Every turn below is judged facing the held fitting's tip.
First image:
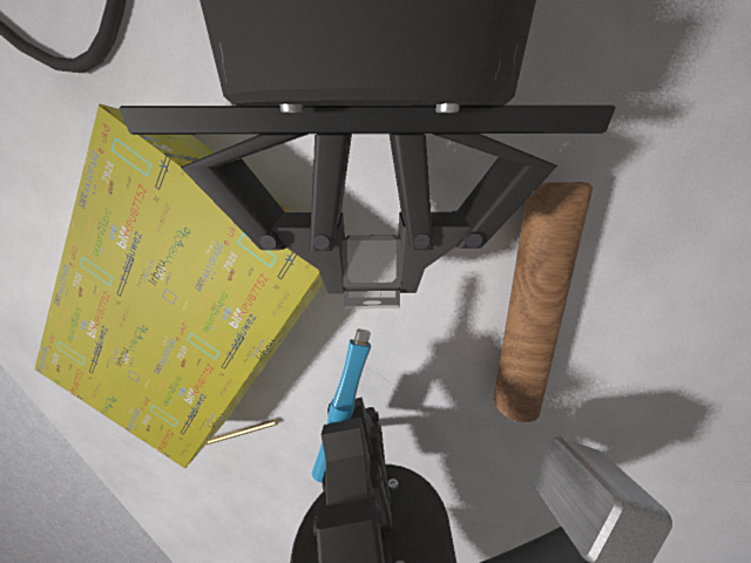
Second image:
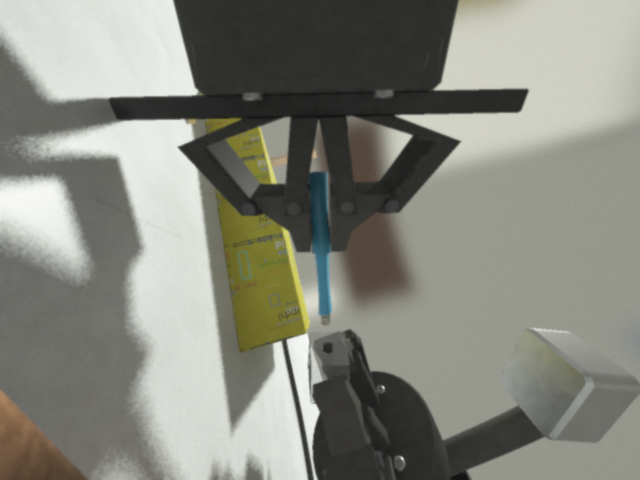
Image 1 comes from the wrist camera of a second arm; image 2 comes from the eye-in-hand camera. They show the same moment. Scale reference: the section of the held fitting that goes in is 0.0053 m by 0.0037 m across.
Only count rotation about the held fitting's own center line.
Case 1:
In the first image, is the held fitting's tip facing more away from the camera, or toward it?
toward
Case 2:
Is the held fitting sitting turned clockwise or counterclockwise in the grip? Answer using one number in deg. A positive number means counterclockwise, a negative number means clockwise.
13
